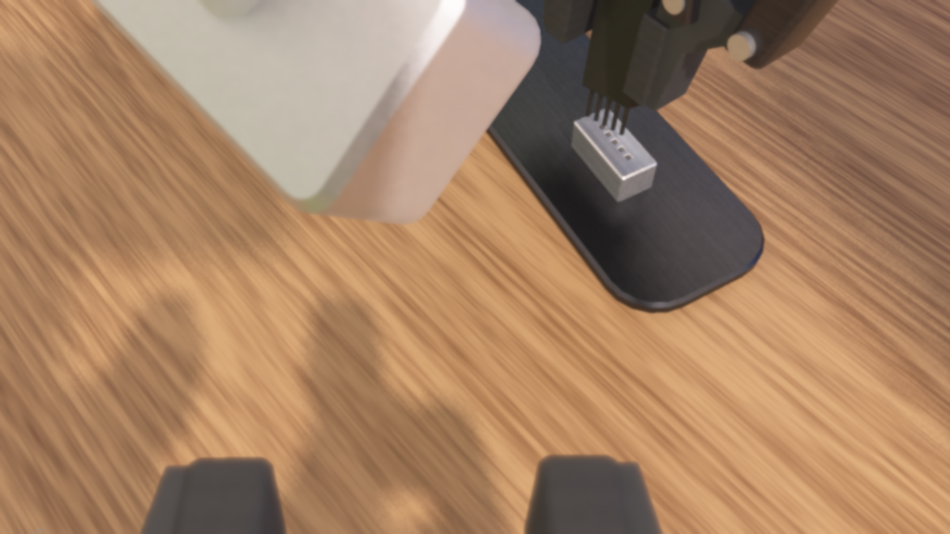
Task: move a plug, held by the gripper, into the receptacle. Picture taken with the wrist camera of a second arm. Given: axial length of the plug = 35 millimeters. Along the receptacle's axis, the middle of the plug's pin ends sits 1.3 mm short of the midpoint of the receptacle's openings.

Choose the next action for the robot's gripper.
Swing the plug's back end 21° towards the camera, pivoting on its tip. Twist it 11° clockwise, as seen from its back end. Shift the plug 2.9 mm right and 3.0 mm towards the camera. Then guide it straight in.

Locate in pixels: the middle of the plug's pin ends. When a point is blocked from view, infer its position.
[604, 125]

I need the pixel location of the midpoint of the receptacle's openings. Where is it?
[615, 141]

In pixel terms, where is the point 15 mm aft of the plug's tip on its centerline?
[617, 60]

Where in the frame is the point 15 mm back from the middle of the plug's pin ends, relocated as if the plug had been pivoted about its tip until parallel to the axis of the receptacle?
[612, 73]

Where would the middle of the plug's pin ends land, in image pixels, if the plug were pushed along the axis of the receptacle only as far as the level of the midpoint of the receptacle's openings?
[603, 129]
